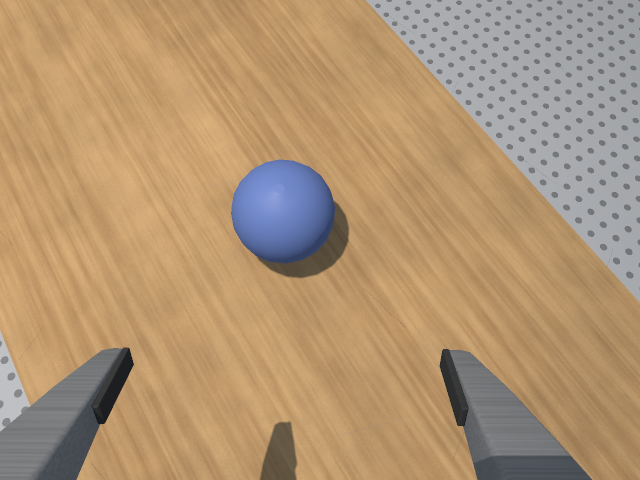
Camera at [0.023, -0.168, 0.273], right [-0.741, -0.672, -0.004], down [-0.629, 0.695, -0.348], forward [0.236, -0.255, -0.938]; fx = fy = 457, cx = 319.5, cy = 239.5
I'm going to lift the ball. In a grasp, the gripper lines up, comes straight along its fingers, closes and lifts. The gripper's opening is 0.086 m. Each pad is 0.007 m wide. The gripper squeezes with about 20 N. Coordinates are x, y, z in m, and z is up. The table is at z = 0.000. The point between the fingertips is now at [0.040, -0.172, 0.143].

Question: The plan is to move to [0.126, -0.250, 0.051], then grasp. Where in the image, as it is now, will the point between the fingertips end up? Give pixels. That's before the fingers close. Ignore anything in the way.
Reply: [283, 161]

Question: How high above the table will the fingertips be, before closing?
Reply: 0.051 m

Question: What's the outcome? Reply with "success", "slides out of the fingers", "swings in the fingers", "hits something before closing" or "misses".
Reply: slides out of the fingers
